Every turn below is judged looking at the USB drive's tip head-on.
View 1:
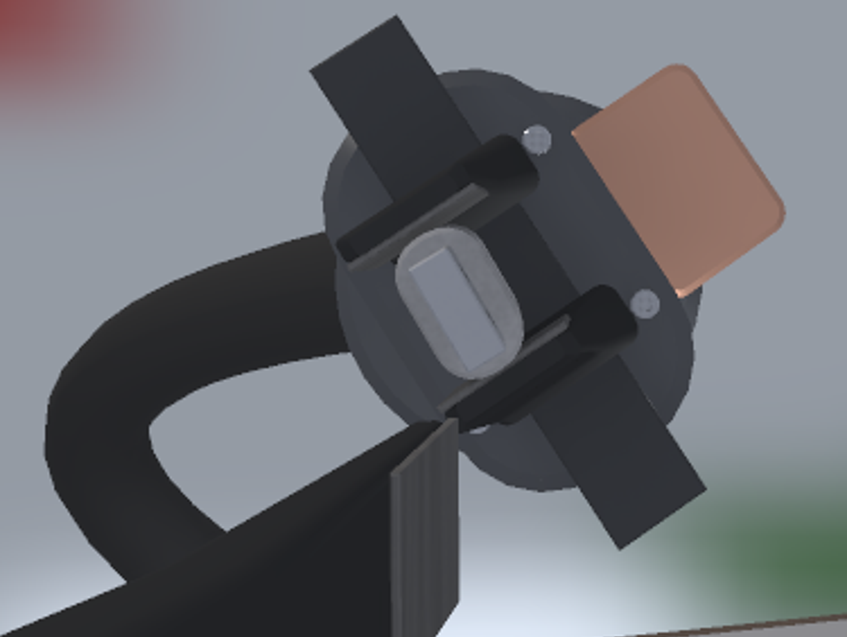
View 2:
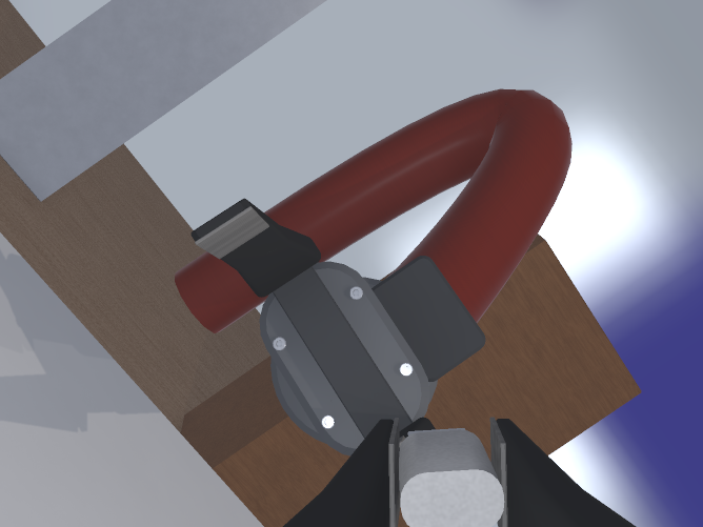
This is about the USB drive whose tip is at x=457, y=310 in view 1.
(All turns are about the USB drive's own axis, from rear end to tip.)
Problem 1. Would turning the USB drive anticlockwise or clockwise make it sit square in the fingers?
anticlockwise

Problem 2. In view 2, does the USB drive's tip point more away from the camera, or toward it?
away

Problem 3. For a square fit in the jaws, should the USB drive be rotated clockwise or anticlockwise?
anticlockwise
